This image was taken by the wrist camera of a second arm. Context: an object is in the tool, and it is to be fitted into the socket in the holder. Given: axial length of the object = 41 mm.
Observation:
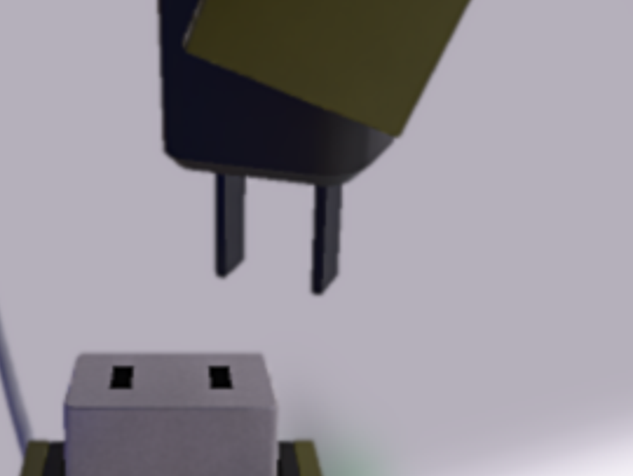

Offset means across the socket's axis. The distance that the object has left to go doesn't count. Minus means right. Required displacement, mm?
13 mm

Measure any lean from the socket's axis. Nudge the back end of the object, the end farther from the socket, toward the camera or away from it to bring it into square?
Away from it

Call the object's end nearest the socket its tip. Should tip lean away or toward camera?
toward

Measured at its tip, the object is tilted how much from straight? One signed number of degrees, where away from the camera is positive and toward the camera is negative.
+8°

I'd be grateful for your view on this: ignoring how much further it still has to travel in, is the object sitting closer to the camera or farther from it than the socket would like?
farther

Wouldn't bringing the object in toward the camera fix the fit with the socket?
Yes

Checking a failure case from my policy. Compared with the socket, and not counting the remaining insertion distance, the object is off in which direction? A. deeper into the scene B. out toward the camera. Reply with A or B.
A

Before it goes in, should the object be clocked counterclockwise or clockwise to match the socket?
counterclockwise

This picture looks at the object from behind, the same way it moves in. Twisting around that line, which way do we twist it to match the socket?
Counterclockwise.

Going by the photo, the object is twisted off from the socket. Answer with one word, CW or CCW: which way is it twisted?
CW
